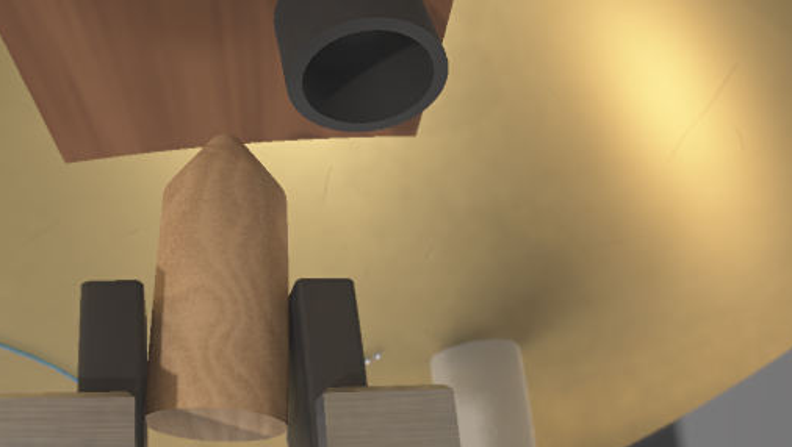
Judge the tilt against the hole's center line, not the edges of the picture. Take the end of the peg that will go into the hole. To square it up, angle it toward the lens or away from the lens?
Toward the lens
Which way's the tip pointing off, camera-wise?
Away from the camera.
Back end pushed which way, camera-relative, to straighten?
Away from the camera.
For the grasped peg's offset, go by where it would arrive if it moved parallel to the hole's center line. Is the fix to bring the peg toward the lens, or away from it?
Toward the lens, 11.8 mm.
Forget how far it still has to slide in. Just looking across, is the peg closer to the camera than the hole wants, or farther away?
farther away
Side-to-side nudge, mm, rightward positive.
28.0 mm
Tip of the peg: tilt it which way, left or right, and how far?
5° to the left
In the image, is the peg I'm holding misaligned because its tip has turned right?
Yes
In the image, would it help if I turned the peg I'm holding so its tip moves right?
No
